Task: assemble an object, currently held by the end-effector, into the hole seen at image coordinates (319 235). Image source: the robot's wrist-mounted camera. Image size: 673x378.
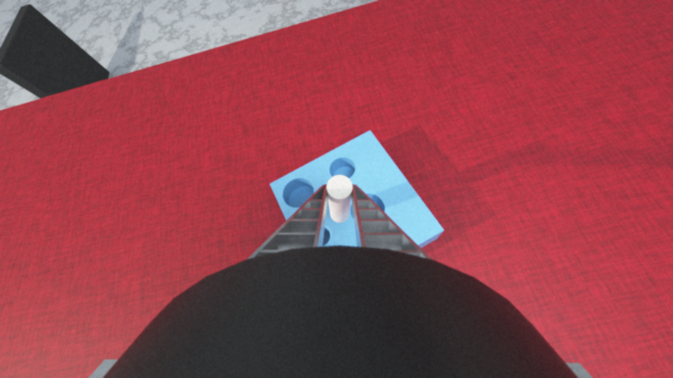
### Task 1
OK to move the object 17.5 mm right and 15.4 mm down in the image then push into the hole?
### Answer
No. That move goes the wrong way. Tilt the object's top 7.9° left and 3.0° up in the image, pivoting on its tip. Move the object 17.5 mm left and 15.4 mm down in the image. Then slide it straight in.

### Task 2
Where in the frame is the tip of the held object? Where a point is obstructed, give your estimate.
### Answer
[339, 213]

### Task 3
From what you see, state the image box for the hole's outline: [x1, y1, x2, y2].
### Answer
[309, 225, 329, 245]

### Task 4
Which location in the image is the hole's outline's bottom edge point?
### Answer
[319, 246]

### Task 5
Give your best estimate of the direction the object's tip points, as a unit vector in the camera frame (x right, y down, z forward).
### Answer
[0.01, 0.35, 0.94]

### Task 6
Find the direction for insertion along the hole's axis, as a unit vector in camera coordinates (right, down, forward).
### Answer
[0.15, 0.40, 0.91]

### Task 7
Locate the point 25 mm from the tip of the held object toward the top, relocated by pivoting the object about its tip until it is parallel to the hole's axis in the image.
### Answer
[334, 202]

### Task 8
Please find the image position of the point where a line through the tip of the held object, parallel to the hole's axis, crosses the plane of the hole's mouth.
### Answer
[341, 216]

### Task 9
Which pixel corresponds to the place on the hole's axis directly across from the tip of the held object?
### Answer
[317, 233]
